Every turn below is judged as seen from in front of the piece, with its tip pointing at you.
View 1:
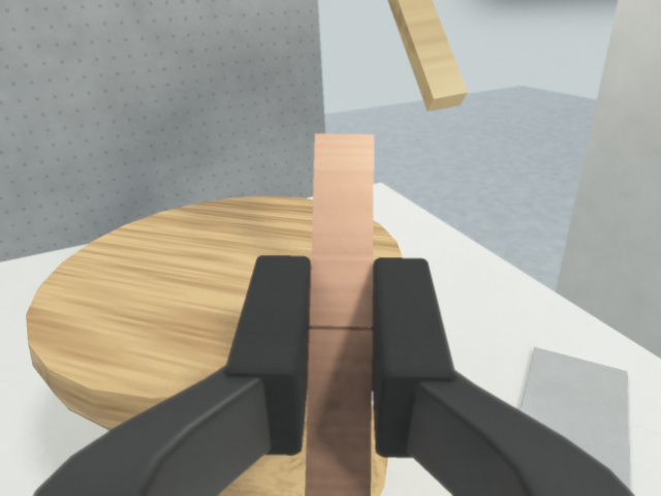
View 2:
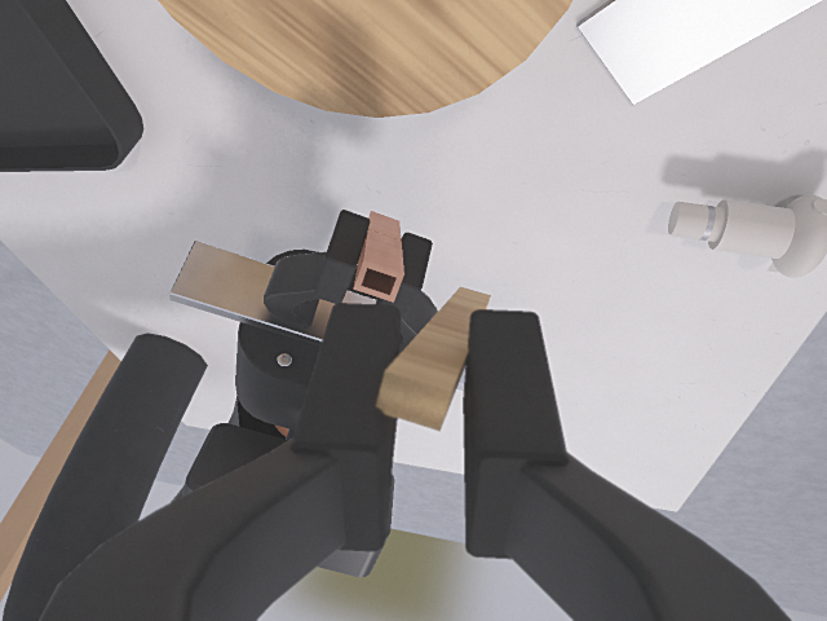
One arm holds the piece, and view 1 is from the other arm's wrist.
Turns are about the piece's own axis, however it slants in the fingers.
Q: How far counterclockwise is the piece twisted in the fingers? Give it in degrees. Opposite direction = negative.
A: 12

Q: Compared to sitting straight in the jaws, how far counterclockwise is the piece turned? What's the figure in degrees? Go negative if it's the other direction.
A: 12
